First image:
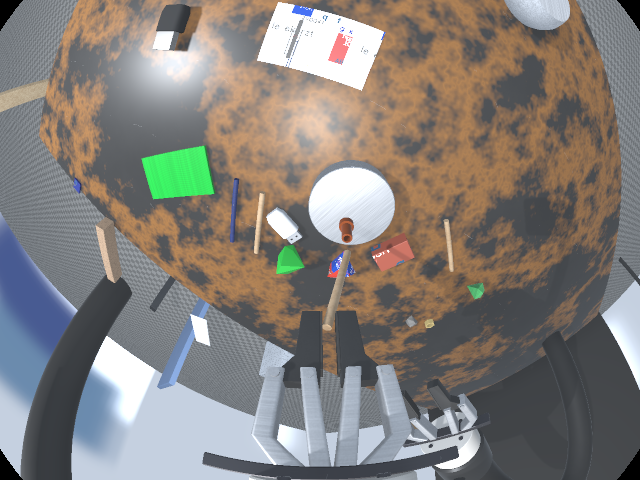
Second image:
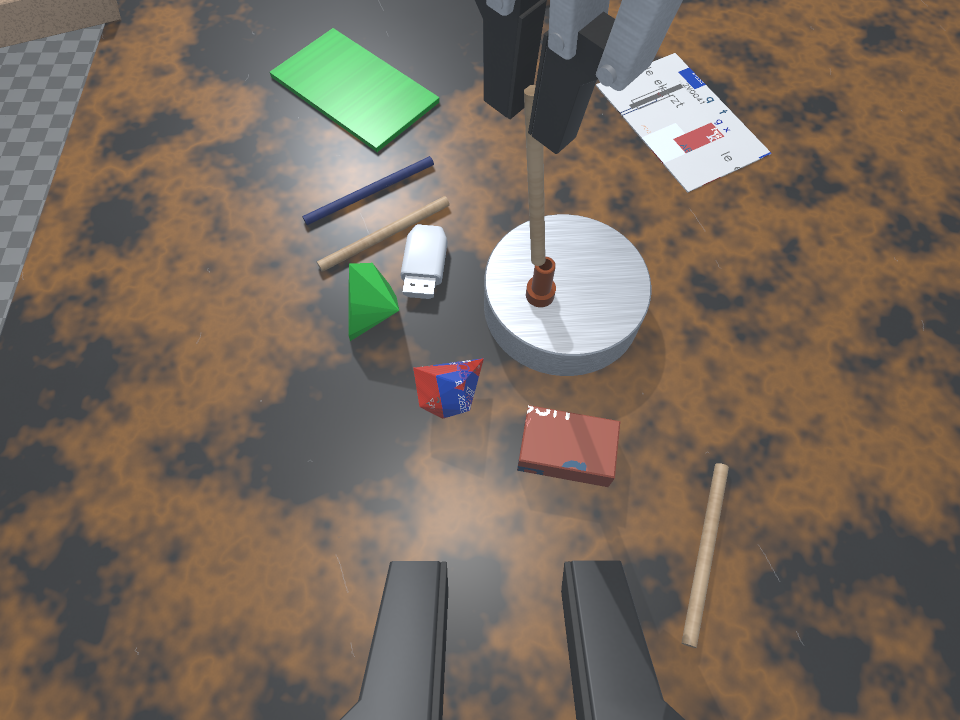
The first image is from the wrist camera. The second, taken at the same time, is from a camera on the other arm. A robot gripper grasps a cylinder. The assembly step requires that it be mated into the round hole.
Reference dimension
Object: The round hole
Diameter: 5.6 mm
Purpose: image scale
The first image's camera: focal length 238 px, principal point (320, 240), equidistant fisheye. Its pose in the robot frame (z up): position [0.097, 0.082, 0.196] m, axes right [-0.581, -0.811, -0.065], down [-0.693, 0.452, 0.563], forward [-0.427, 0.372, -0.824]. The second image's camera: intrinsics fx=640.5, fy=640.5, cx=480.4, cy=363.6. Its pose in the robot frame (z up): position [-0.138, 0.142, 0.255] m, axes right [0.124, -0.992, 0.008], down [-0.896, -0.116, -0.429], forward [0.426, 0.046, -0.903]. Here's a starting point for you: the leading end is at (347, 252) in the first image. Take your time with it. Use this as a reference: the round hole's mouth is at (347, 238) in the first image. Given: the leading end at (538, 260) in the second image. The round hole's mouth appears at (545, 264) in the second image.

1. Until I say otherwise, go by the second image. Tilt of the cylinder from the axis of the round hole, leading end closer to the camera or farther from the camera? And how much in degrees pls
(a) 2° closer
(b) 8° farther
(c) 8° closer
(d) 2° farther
c
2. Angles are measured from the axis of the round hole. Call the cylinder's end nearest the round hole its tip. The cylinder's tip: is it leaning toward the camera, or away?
toward
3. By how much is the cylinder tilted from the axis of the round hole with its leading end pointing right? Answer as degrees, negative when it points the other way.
+7
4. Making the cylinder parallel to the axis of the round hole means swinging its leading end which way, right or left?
Left
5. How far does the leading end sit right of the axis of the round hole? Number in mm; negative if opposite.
-2.9
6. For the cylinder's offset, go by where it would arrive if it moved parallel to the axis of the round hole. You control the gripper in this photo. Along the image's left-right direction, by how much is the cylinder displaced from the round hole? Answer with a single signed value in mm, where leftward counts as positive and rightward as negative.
+2.9 mm
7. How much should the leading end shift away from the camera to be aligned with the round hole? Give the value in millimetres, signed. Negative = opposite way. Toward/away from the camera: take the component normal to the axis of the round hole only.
+5.4
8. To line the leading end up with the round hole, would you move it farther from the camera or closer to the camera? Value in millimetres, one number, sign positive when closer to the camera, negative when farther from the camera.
-5.4
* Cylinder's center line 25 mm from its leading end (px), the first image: (341, 273)
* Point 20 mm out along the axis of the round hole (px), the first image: (347, 254)
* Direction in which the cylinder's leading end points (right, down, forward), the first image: [0.24, -0.51, 0.82]
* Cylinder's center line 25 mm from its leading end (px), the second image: (536, 210)
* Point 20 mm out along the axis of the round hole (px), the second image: (550, 233)
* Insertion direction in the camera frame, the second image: [-0.01, 0.43, 0.90]
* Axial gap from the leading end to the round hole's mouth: 9.6 mm
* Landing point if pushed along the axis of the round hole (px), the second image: (536, 274)
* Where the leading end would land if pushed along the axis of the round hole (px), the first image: (347, 245)
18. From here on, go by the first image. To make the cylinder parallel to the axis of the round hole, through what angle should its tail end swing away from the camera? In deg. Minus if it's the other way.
+3
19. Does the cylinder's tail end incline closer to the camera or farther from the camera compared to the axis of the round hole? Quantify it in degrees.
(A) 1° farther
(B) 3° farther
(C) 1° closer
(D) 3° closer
D
